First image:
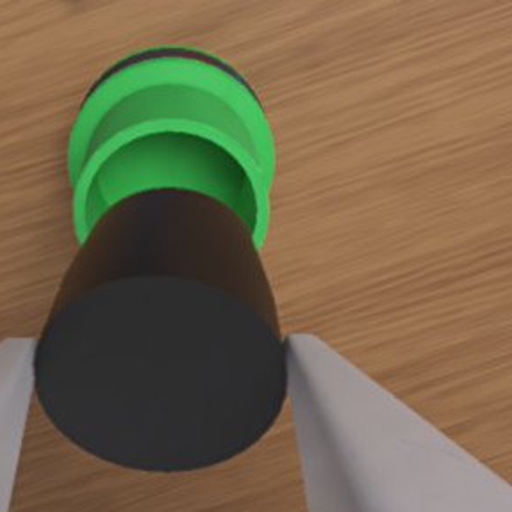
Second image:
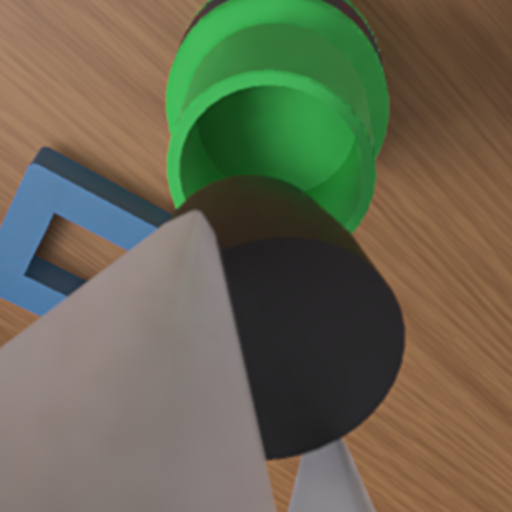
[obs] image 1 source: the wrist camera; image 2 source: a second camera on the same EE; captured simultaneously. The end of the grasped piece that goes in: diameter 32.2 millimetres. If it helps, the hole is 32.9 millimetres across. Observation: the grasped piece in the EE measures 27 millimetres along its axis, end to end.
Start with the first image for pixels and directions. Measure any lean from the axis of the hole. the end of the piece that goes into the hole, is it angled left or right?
right
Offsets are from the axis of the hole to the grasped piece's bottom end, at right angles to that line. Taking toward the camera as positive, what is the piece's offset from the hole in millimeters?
2.8 mm
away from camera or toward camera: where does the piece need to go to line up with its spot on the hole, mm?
away from camera, 2.8 mm
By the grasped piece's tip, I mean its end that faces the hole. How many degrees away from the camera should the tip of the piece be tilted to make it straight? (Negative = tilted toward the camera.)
11°
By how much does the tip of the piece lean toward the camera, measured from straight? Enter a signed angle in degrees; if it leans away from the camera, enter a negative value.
11°
